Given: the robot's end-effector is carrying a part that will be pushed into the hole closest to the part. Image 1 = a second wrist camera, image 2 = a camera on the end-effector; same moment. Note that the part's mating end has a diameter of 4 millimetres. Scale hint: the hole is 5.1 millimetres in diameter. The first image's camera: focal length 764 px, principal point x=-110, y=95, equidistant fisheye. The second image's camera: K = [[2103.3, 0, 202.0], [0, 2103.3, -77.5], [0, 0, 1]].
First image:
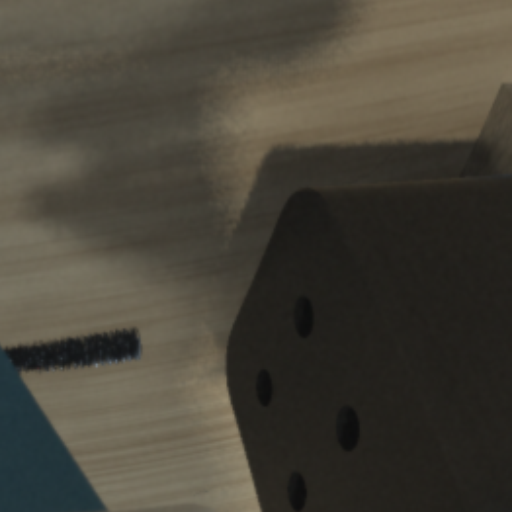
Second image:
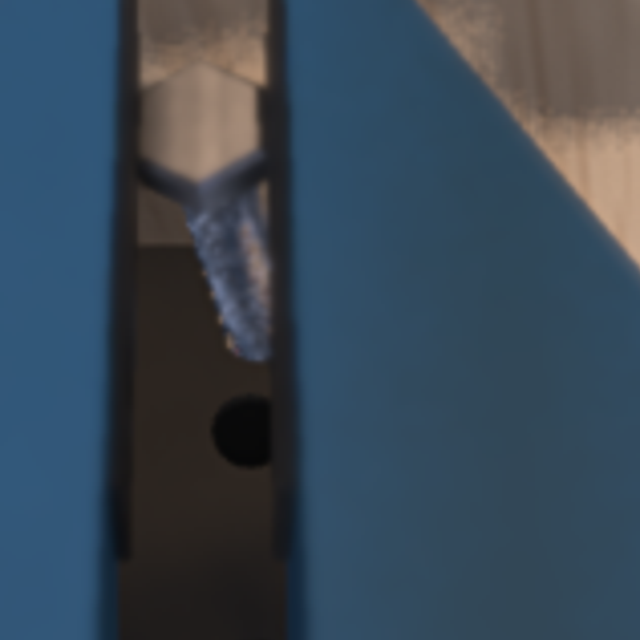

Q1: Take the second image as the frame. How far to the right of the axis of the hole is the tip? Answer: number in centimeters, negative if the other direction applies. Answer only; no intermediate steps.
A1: 0.0

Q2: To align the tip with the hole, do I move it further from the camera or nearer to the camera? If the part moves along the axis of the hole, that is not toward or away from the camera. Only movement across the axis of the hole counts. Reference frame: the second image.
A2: Further

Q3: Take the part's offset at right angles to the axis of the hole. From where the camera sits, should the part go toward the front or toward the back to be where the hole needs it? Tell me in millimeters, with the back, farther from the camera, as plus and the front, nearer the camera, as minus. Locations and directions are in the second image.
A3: +2 mm

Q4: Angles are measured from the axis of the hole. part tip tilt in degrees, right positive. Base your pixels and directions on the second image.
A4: 8

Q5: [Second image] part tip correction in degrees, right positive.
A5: -8
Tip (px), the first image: x=138, y=343
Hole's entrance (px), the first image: x=303, y=317
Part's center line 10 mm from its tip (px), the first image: x=48, y=355
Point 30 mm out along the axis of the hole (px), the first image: x=61, y=335
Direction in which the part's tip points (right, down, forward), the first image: [0.99, -0.12, -0.11]
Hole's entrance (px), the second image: x=250, y=430
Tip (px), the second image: x=260, y=330
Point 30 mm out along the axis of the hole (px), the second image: x=260, y=238
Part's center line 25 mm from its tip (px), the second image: x=200, y=128
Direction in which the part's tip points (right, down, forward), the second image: [0.14, 0.54, 0.83]
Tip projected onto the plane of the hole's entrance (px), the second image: x=252, y=457
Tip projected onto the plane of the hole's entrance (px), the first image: x=308, y=327

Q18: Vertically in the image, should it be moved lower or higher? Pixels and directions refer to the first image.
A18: Higher

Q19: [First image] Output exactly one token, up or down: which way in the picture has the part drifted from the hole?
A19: down
